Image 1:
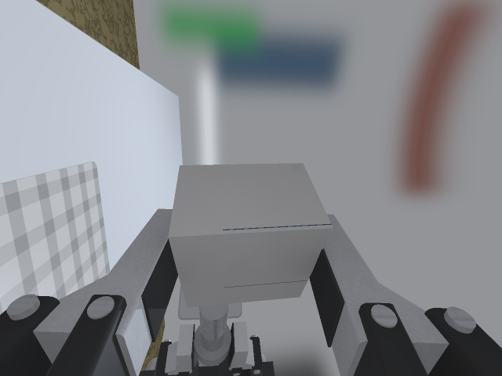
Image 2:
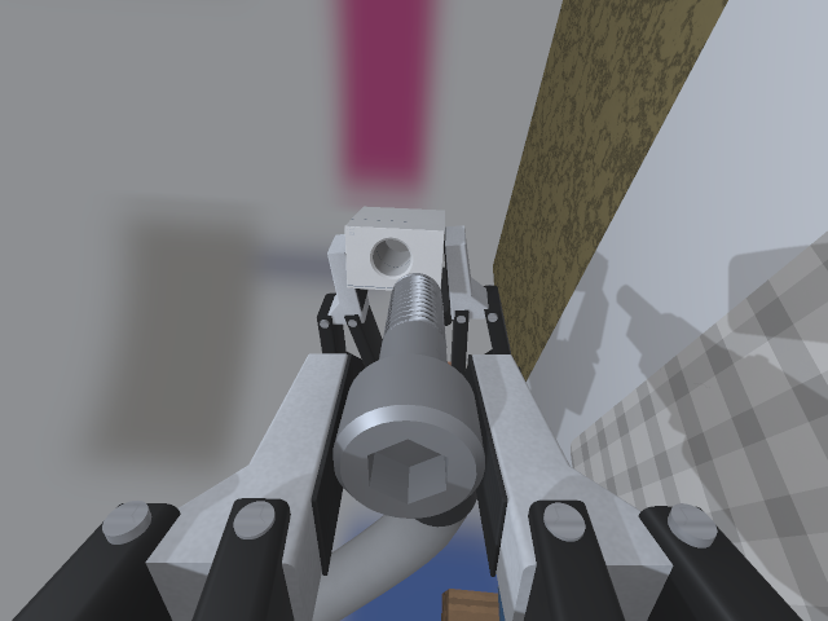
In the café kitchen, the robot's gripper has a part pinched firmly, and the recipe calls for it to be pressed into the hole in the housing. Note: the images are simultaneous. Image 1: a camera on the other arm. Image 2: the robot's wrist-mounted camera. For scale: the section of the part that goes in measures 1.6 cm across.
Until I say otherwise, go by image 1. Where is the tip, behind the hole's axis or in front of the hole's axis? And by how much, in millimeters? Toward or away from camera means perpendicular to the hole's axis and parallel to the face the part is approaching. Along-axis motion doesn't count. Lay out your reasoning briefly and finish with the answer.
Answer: Tip at [213, 304], hole at [243, 265]
Gap along the axis ≈ 44.5 mm
Pushed straight in, it lands at [210, 259]
Its miss has a component of 6.1 px away from the viewer
Scale that way ≈ 2.25 px/mm
Offset = 6.1 / 2.25 = 2.7 mm
=> 2.7 mm behind
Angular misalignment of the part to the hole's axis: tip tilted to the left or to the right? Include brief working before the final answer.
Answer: Tip at [213, 304]
50 mm back along its center line: [212, 337]
If it were straight, that would be at [216, 334]
The difference has a component of 3.4 px to the left
At about 1.51 px/mm, that's 3.4 / 1.51 = 2.3 mm
Its tail end leans asin(2.3 / 50) = 3° that way, so its tip points to the right
=> Right
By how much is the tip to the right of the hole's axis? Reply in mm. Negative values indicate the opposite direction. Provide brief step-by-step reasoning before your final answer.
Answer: Tip at [213, 304], hole at [243, 265]
Gap along the axis ≈ 44.5 mm
Pushed straight in, it lands at [210, 259]
Its miss has a component of 33.2 px to the left
Scale that way ≈ 2.47 px/mm
Offset = 33.2 / 2.47 = 13.4 mm
=> -13.4
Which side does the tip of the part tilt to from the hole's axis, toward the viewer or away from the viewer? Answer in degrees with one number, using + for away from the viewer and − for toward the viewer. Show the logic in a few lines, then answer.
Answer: Tip at [213, 304]
50 mm back along its center line: [212, 337]
If it were straight, that would be at [216, 334]
The difference has a component of 2.2 px toward the viewer
At about 1.71 px/mm, that's 2.2 / 1.71 = 1.3 mm
Its tail end leans asin(1.3 / 50) = 1° that way, so its tip points away from the viewer
=> 1
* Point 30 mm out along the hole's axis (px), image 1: [240, 297]
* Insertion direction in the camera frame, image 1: [0.06, -0.74, -0.66]
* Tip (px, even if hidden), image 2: [416, 295]
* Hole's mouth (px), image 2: [391, 259]
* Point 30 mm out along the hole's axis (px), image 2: [380, 285]
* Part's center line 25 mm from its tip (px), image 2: [414, 336]
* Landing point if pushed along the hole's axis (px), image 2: [423, 252]
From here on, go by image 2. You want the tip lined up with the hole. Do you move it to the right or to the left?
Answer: Left
